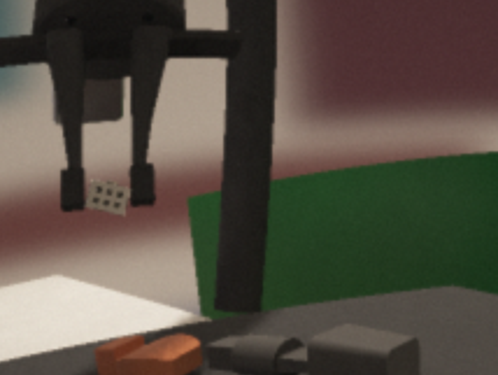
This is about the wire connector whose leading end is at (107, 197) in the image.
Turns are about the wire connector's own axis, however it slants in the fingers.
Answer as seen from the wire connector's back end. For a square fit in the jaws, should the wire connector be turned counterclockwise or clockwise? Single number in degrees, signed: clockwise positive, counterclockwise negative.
17

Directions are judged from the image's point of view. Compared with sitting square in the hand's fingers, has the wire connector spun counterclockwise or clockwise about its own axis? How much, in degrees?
17 deg clockwise

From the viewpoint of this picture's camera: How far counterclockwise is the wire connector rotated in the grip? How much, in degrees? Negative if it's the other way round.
-17
